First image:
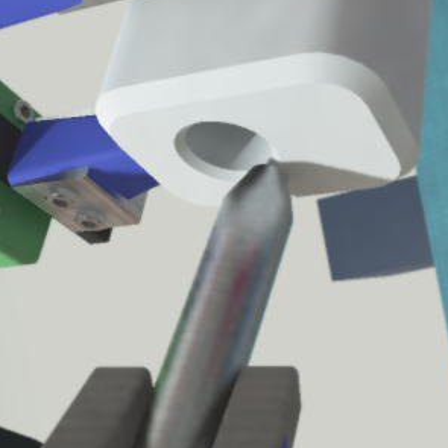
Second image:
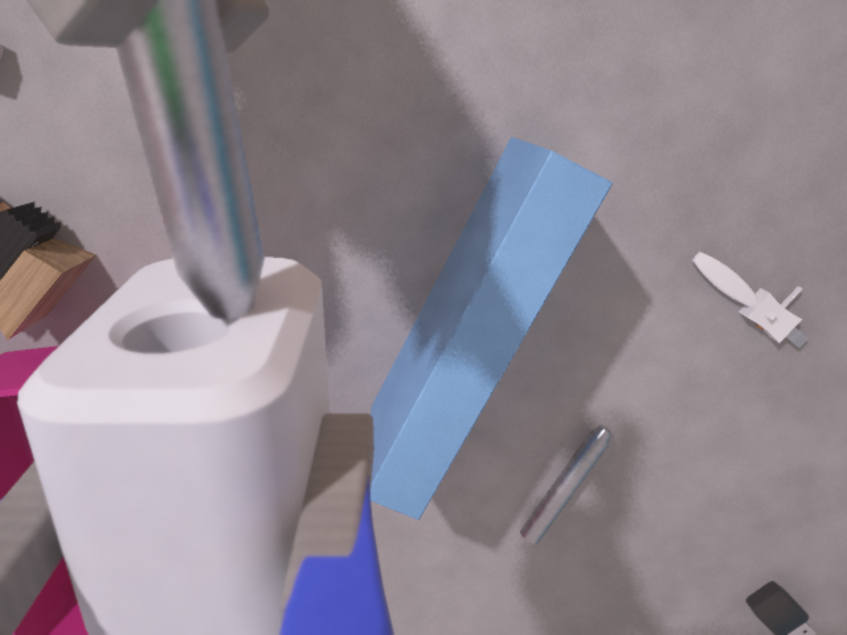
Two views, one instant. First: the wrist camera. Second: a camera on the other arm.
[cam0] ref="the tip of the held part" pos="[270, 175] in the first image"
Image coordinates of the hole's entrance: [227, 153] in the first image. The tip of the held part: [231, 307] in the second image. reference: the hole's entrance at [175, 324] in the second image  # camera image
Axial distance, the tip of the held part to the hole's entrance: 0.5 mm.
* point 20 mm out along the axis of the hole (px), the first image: [198, 288]
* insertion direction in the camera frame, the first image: [0.08, -0.89, 0.44]
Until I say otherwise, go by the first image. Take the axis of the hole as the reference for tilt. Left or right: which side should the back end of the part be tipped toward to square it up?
Right
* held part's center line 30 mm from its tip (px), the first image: [201, 378]
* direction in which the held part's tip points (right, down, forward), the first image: [0.20, -0.87, 0.44]
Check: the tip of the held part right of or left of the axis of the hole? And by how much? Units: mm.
right, 6.2 mm
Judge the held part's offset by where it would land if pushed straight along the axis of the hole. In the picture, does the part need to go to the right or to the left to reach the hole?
It needs to go to the left.
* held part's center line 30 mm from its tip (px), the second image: [168, 35]
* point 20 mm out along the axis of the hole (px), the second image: [144, 145]
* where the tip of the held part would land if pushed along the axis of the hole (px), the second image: [231, 310]
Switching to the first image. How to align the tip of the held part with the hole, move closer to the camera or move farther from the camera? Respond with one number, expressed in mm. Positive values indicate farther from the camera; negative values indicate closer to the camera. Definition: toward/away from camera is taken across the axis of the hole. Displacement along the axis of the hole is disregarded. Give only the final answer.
-2.4
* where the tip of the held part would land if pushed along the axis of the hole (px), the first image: [270, 173]
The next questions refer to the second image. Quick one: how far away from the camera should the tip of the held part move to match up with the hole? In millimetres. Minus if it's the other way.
-1.7
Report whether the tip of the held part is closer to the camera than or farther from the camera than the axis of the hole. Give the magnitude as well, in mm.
farther, 1.7 mm
